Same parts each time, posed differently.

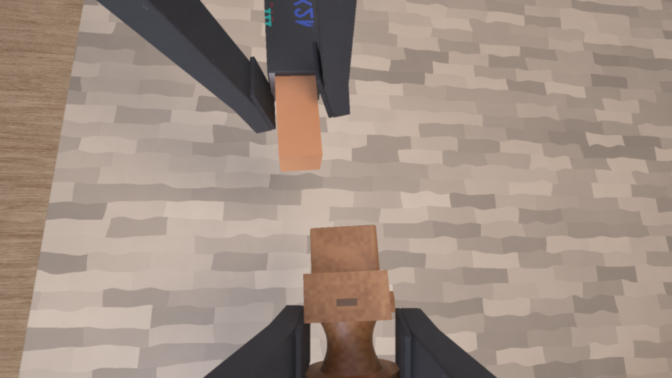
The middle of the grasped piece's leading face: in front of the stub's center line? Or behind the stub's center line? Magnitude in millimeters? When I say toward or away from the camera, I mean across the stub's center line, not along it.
1.1 mm in front
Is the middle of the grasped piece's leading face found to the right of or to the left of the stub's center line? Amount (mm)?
15.0 mm right
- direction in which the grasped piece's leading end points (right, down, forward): [-0.04, -0.96, 0.28]

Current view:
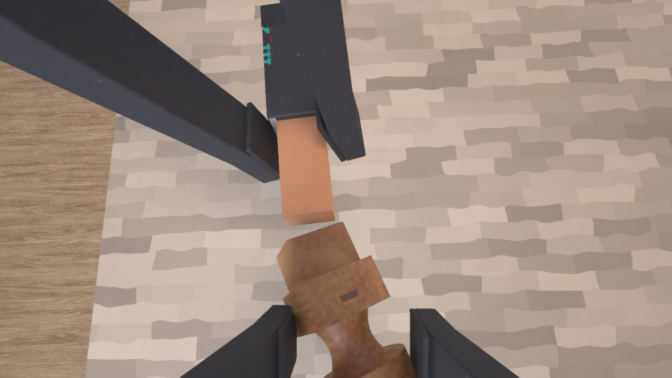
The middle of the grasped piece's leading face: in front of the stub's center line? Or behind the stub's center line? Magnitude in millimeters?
12.9 mm behind
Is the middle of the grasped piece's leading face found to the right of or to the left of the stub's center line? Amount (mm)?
1.6 mm left
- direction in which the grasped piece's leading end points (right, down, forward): [-0.40, -0.87, 0.30]

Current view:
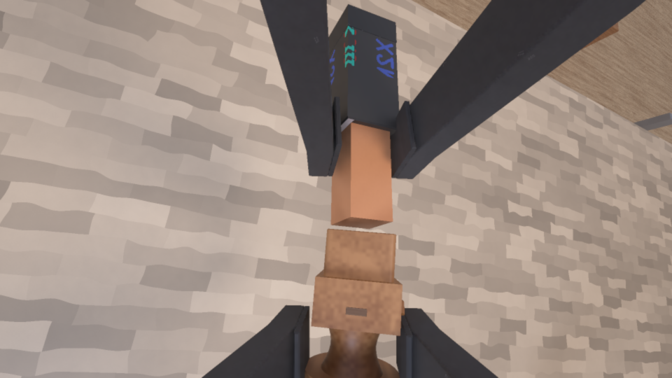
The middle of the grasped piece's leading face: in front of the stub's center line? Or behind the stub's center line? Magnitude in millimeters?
0.1 mm in front
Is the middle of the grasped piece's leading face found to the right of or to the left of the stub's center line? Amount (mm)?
0.0 mm
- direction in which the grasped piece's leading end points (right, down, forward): [0.08, -0.98, 0.15]

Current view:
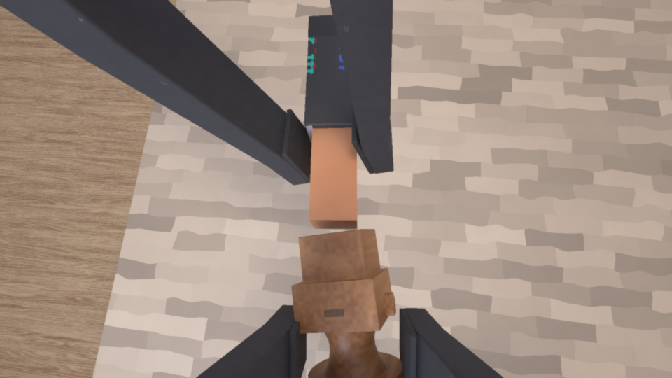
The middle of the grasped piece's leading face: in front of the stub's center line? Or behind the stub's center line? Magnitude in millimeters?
0.6 mm in front
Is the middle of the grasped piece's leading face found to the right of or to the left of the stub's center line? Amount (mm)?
1.6 mm right
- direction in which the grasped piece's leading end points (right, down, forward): [-0.12, -0.98, 0.16]

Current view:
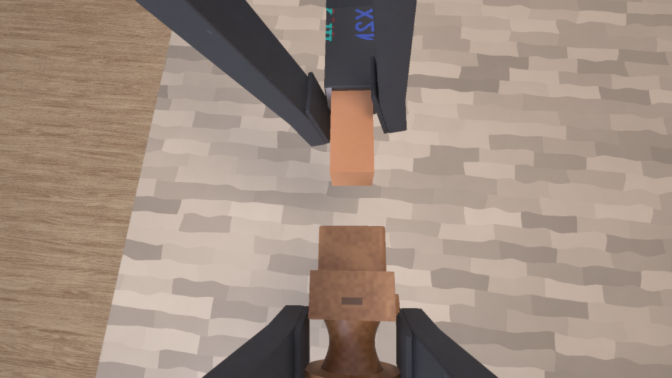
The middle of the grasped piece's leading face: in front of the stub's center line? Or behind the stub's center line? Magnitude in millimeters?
0.0 mm
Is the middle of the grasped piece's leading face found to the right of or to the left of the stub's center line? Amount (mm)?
0.0 mm
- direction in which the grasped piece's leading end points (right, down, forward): [0.02, -0.95, 0.30]

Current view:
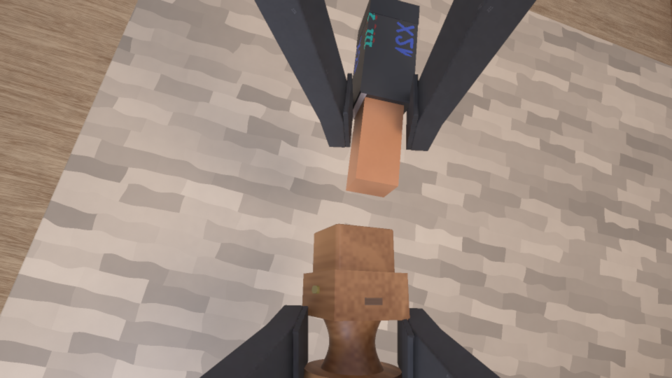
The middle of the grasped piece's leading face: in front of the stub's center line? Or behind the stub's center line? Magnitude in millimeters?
1.5 mm in front
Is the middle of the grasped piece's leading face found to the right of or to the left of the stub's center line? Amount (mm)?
5.6 mm left
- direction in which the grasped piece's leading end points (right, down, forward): [0.02, -0.95, 0.30]

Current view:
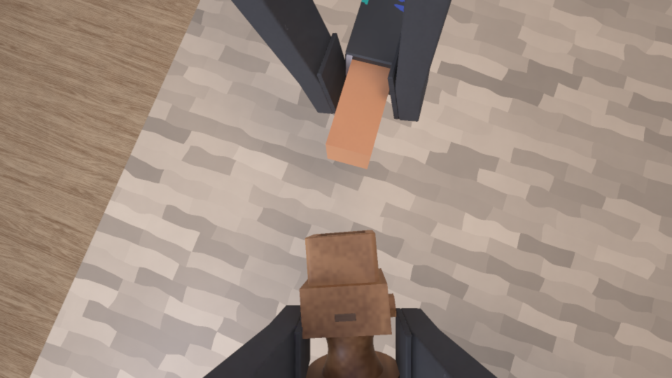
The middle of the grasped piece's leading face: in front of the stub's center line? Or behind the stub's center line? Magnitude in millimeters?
2.2 mm in front
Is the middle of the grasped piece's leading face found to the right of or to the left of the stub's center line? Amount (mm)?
5.8 mm right
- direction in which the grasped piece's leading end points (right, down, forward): [-0.08, -0.99, 0.09]

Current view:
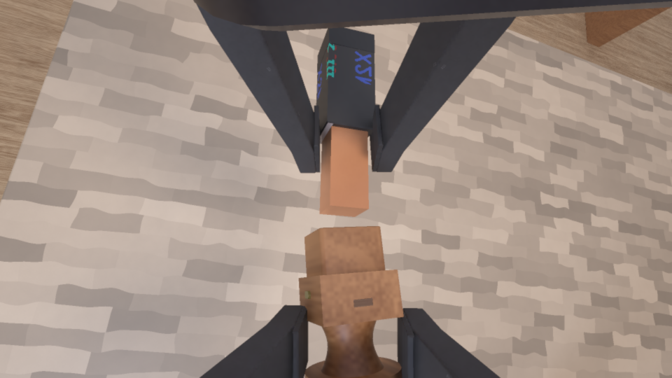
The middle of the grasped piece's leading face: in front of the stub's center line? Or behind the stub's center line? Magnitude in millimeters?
15.3 mm in front
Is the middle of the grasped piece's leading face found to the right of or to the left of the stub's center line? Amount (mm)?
1.1 mm left
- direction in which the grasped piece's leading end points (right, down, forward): [-0.08, -0.96, 0.26]
